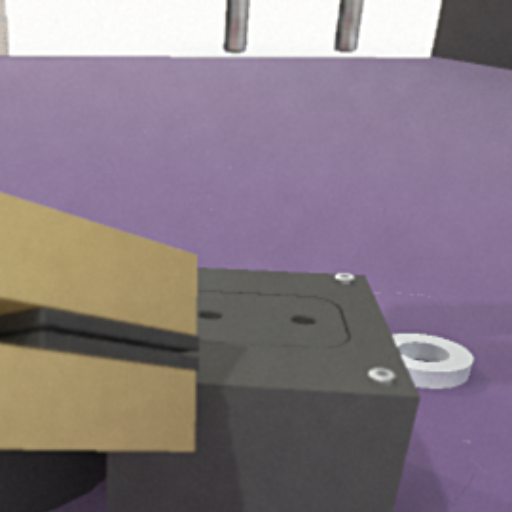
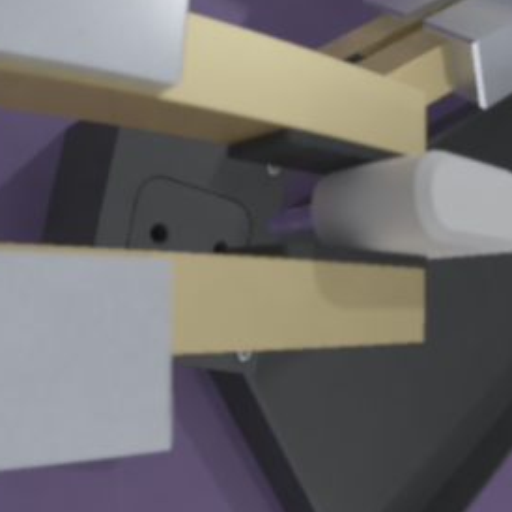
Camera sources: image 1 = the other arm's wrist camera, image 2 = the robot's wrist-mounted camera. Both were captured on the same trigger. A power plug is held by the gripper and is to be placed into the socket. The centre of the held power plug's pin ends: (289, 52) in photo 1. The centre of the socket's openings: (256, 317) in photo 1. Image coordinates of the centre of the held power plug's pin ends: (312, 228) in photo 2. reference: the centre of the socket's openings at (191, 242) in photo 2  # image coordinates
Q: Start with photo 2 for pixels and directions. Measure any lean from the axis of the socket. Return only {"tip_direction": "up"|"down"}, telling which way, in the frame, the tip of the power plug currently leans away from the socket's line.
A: {"tip_direction": "down"}
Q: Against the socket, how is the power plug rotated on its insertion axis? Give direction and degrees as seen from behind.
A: Anticlockwise 10°
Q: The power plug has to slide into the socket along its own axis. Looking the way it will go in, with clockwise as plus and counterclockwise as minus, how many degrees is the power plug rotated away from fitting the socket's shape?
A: -10°
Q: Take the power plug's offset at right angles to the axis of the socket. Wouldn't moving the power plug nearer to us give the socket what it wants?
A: No
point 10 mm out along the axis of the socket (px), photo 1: (261, 269)
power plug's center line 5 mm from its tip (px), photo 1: (293, 18)
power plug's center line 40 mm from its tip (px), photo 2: (482, 203)
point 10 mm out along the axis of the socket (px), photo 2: (212, 240)
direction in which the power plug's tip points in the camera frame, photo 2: [-0.73, 0.02, 0.69]
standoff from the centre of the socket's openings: 47.8 mm
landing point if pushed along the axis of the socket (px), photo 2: (188, 242)
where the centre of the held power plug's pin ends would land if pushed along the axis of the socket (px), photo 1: (261, 317)
